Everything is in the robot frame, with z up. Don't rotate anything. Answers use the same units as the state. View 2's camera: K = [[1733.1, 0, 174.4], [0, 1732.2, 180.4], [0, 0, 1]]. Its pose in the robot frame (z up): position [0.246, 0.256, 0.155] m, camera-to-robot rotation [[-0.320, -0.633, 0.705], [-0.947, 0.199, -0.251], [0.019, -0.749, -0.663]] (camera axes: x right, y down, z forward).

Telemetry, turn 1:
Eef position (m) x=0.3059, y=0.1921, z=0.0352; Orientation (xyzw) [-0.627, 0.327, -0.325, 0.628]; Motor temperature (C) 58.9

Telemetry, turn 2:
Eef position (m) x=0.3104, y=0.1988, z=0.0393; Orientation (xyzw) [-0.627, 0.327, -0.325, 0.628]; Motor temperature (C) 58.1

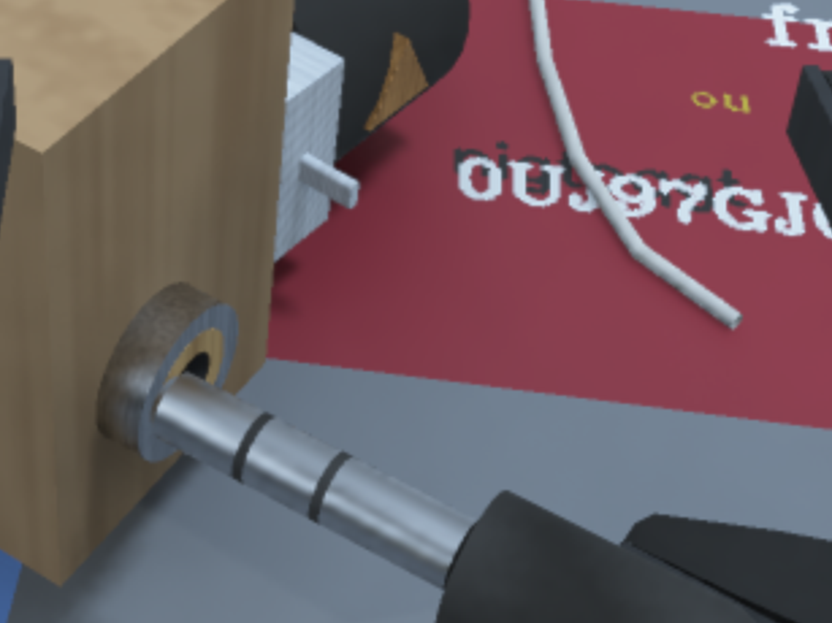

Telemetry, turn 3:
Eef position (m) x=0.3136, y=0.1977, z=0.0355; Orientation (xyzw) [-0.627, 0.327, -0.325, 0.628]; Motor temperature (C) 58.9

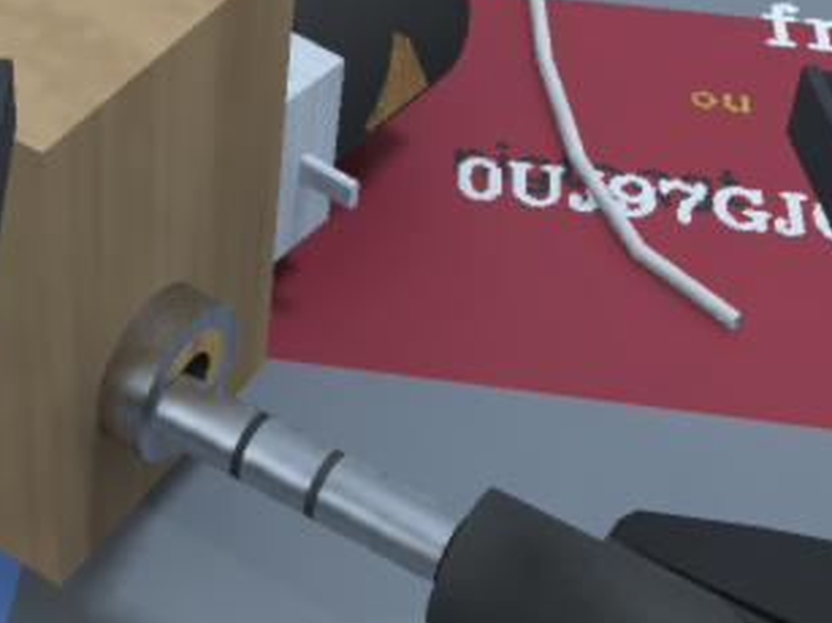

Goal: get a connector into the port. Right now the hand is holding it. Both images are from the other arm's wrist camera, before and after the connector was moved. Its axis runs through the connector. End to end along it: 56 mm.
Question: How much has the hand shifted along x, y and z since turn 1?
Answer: x=0.0077, y=0.0056, z=0.0003
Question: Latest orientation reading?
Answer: [-0.627, 0.327, -0.325, 0.628]
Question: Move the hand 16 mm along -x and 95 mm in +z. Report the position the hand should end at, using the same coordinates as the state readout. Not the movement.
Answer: x=0.2976, y=0.1977, z=0.1305
